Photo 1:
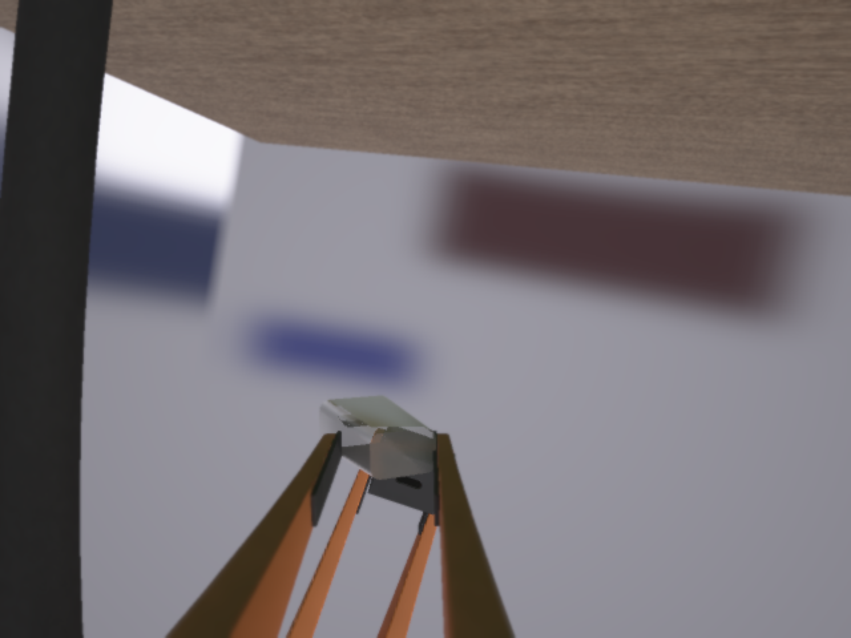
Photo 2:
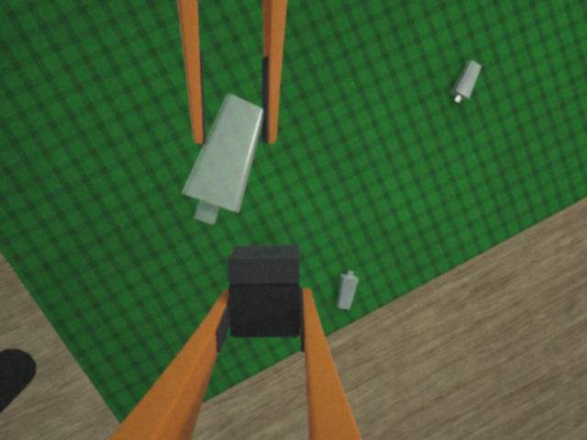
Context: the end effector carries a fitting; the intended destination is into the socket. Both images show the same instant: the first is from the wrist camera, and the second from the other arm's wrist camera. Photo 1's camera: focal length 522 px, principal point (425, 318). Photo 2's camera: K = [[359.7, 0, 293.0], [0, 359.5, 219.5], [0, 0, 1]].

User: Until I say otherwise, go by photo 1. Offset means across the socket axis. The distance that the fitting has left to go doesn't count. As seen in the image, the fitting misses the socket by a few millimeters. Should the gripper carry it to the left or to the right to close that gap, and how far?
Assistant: To the right, 20 mm

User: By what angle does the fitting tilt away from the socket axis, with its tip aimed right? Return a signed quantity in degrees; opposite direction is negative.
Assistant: -20

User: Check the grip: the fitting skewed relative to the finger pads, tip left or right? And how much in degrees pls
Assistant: 23 deg left

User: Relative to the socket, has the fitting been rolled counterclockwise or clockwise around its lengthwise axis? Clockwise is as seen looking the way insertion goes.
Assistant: Counterclockwise

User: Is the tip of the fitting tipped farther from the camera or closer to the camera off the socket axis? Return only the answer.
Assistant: Farther

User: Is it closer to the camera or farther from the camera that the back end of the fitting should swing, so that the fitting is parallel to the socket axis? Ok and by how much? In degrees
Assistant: 11 deg farther

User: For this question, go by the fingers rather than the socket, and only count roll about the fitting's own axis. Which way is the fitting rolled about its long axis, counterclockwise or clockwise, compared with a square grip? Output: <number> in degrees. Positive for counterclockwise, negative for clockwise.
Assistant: 1

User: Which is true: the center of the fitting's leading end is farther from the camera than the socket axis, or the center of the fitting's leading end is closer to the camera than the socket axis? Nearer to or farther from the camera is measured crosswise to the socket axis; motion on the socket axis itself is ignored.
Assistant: Closer
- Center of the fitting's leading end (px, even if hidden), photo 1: (350, 417)
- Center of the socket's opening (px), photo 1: (408, 481)
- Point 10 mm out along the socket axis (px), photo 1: (407, 496)
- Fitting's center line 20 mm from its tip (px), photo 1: (371, 431)
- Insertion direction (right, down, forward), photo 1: [0.00, -0.09, 1.00]
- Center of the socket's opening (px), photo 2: (265, 250)
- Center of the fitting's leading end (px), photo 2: (203, 221)
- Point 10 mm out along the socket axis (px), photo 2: (264, 217)
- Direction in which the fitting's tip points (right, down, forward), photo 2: [-0.32, 0.95, -0.06]
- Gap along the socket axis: 7 mm
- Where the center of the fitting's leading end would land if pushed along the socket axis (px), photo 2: (204, 241)
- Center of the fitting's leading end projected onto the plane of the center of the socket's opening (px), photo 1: (353, 410)

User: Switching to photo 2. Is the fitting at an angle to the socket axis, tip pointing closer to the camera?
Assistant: Yes

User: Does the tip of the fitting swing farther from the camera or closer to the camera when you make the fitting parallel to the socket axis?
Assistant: Farther
